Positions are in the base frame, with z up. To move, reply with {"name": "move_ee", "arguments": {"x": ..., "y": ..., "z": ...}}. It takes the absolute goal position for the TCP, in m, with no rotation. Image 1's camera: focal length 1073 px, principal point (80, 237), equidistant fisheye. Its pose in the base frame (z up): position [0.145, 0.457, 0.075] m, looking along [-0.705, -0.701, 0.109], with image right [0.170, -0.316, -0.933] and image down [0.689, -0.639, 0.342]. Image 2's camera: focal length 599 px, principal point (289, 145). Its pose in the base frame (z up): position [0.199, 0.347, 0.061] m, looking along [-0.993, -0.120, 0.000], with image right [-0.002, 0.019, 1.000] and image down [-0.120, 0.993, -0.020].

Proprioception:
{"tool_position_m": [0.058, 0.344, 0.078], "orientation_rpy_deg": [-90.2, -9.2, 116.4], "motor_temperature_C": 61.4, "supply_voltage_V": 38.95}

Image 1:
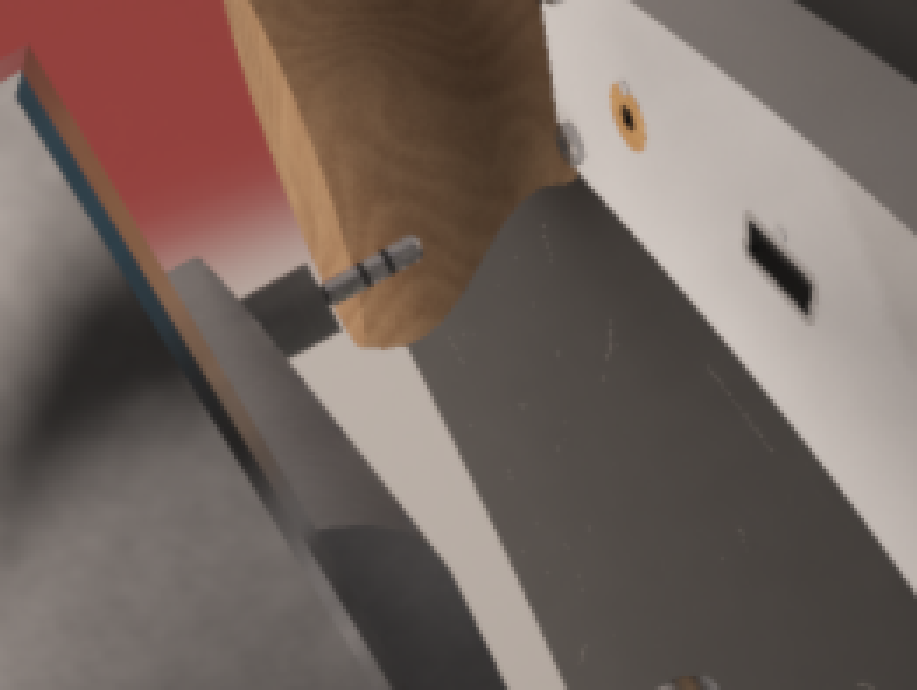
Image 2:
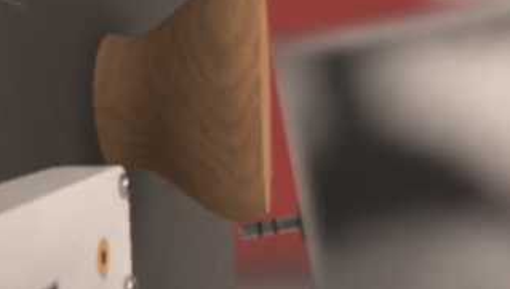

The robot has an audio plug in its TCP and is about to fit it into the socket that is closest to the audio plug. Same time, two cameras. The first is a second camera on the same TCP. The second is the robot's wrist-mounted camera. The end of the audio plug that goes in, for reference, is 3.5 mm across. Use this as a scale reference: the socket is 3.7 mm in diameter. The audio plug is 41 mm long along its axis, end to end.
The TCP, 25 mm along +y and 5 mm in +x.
{"name": "move_ee", "arguments": {"x": 0.063, "y": 0.369, "z": 0.078}}
